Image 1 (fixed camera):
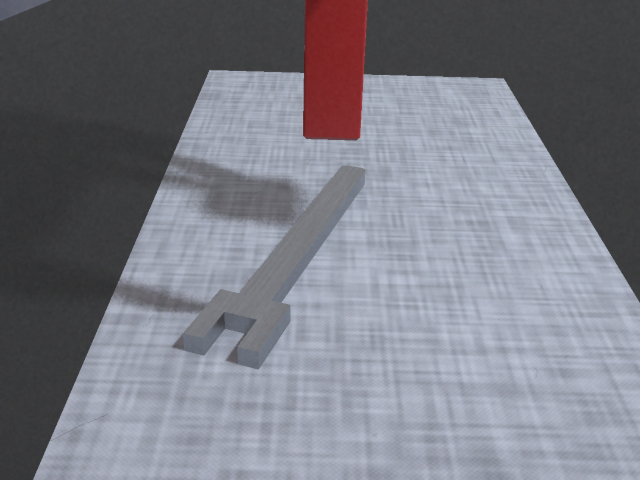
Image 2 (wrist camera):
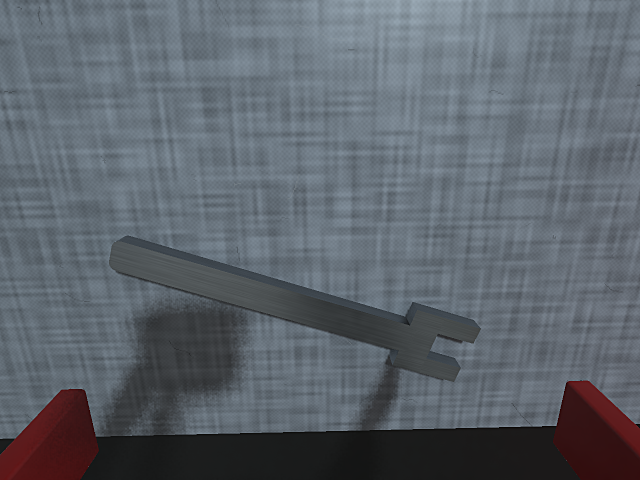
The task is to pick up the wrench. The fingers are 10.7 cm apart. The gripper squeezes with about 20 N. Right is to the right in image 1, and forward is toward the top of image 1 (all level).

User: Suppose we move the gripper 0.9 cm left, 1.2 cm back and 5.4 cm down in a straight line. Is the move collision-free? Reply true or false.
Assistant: true
